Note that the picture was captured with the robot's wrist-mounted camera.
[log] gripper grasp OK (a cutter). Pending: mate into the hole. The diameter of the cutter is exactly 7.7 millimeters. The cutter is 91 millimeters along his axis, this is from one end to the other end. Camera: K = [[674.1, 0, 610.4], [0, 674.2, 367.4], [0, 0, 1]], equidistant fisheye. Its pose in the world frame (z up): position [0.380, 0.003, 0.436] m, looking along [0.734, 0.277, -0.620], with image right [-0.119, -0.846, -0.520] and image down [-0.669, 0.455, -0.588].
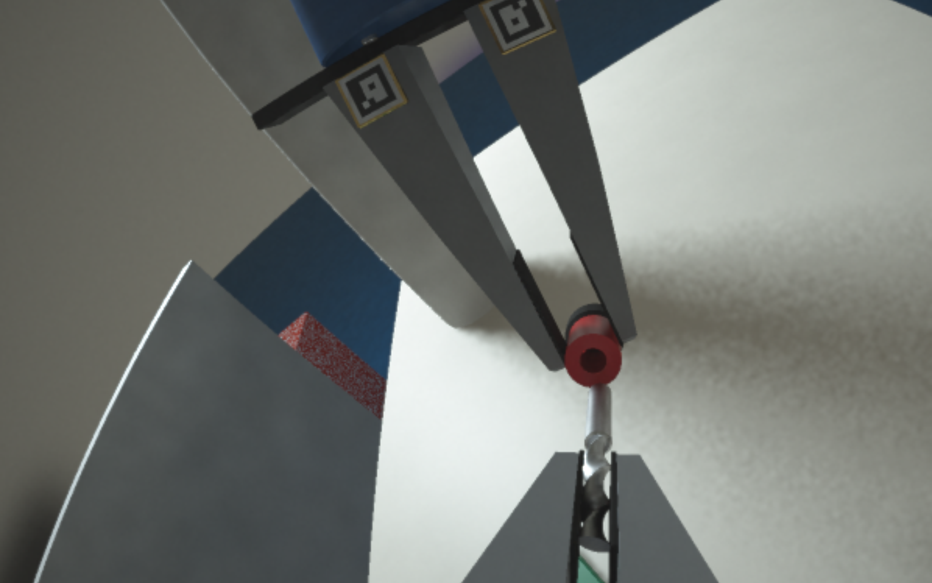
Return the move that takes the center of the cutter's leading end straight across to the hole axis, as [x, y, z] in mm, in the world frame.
[4.5, -3.7, 9.3]

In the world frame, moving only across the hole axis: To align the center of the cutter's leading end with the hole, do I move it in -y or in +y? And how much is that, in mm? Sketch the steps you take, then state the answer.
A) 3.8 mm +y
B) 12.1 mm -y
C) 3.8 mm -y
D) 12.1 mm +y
Move right ≈ -2.6 mm, along [-0.13, -0.82, -0.55]
Move away from the camera ≈ -10.6 mm, along [-0.39, 0.56, -0.73]
y: -2.6 × -0.82 + -10.6 × 0.56 = -3.8 mm
Answer: C

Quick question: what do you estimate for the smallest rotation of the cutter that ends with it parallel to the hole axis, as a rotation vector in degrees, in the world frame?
[0, -1, 0]

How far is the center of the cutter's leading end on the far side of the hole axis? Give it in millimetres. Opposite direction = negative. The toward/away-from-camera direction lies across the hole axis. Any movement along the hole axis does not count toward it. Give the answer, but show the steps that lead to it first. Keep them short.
Leading end at (600, 393), hole at (593, 361)
Gap along the axis ≈ 1.2 mm
Pushed straight in, it lands at (600, 391)
Its miss has a component of 30.4 px away from the camera
Scale that way ≈ 2.86 px/mm
Offset = 30.4 / 2.86 = 10.6 mm
Answer: +10.6

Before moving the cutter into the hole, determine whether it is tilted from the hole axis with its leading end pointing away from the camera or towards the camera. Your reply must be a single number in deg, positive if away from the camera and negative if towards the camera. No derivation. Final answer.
+1

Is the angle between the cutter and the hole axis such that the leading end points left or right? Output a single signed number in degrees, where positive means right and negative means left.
0
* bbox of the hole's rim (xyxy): [580, 348, 606, 373]
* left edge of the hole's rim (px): (580, 360)
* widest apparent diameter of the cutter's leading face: 19 px
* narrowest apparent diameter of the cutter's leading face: 17 px
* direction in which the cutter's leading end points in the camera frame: [0.00, -0.31, 0.95]
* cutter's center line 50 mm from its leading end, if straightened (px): (598, 461)
